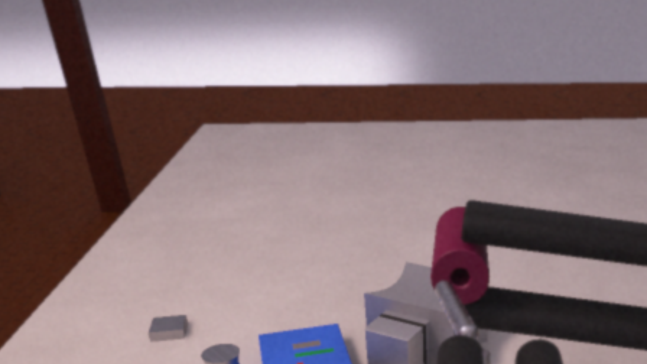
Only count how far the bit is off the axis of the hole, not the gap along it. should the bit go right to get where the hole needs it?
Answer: yes

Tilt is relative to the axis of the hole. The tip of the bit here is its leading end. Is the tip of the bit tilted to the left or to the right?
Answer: The tip is tilted to the left.
